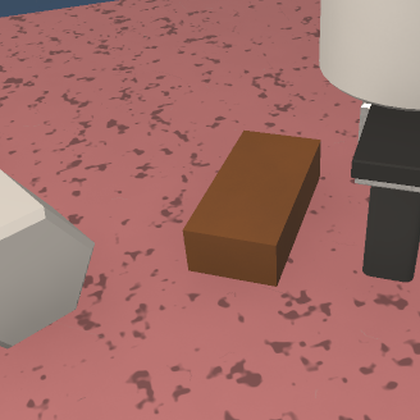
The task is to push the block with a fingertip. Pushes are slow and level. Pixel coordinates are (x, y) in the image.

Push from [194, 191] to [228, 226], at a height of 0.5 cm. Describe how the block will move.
It slides, and turns counterclockwise by about 20° (seen from above).
